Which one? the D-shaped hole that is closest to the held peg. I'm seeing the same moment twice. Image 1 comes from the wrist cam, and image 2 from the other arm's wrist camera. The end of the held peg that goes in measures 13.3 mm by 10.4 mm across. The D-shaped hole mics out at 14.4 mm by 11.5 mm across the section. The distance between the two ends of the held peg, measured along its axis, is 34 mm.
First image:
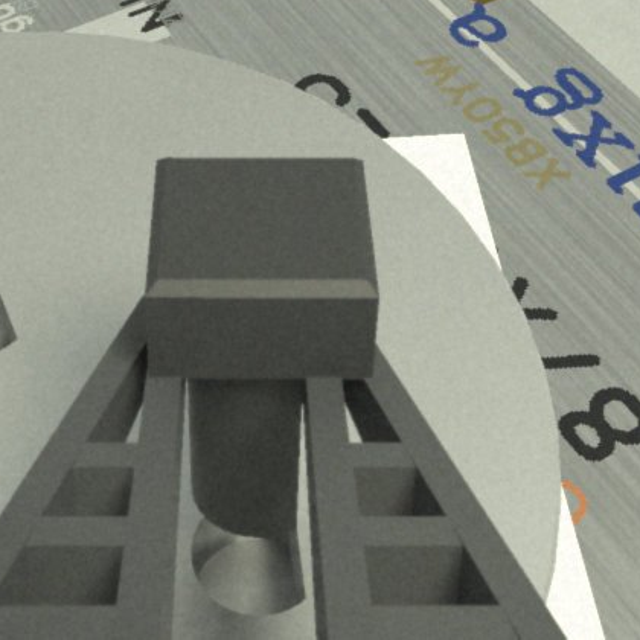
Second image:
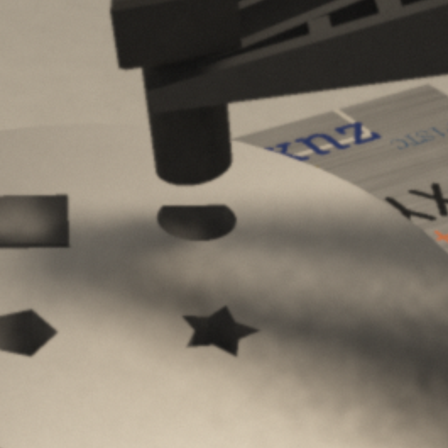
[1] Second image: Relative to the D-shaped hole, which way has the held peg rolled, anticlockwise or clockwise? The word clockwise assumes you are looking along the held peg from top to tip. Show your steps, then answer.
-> Across its tip, its midline runs from (155, 170) to (232, 160)
Matched to the D-shaped hole, that would run from (155, 172) to (232, 158)
So it's rolled about 5° clockwise
Answer: Clockwise
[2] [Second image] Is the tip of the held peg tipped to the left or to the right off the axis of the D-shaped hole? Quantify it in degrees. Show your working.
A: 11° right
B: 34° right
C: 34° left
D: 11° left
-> Tip at (193, 165)
20 mm back along its center line: (181, 57)
If it were straight, that would be at (205, 55)
The difference has a component of 23.5 px to the left
At about 6.29 px/mm, that's 23.5 / 6.29 = 3.7 mm
Its top leans asin(3.7 / 20) = 11° that way, so its tip points to the right
Answer: A
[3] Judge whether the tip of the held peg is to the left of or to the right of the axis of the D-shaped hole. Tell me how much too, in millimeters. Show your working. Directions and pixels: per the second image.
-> Tip at (193, 165), D-shaped hole at (196, 218)
Gap along the axis ≈ 11.0 mm
Pushed straight in, it lands at (187, 219)
Its miss has a component of 8.5 px to the left
Scale that way ≈ 5.58 px/mm
Offset = 8.5 / 5.58 = 1.5 mm
Answer: 1.5 mm left
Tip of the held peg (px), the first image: (257, 486)
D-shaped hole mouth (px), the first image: (258, 551)
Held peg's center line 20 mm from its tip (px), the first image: (259, 340)
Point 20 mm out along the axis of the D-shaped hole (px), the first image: (262, 452)
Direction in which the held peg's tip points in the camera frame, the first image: [0.00, 0.78, 0.62]
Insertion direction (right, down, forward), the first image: [-0.01, 0.65, 0.76]
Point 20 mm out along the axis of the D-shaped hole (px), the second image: (208, 117)
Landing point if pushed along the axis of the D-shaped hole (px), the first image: (255, 538)
